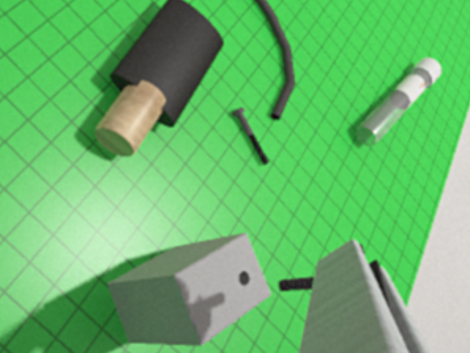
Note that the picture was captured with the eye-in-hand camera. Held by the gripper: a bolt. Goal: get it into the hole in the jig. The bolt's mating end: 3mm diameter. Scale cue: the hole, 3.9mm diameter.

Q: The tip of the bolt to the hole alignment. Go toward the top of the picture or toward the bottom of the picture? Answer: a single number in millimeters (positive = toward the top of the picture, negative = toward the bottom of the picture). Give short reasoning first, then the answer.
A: Tip at [282, 285], hole at [244, 278]
Gap along the axis ≈ 16.4 mm
Pushed straight in, it lands at [242, 288]
Its miss has a component of 10.1 px toward the bottom of the picture
Scale that way ≈ 3.87 px/mm
Offset = 10.1 / 3.87 = 2.6 mm
=> 2.6

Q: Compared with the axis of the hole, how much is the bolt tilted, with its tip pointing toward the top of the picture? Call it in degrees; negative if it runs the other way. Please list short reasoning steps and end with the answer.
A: Tip at [282, 285]
10 mm back along its center line: [309, 283]
If it were straight, that would be at [309, 283]
The difference has a component of 0.0 px toward the top of the picture
At about 4.44 px/mm, that's 0.0 / 4.44 = 0.0 mm
Its tail end leans asin(0.0 / 10) = 0° that way
=> 0

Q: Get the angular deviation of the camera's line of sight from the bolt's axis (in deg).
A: 41°

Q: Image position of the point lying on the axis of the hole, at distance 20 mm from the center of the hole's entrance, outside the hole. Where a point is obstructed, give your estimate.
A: [292, 273]

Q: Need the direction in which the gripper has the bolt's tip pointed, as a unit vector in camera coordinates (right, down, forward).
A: [-0.60, 0.33, 0.72]

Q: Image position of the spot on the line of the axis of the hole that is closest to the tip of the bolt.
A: [283, 274]
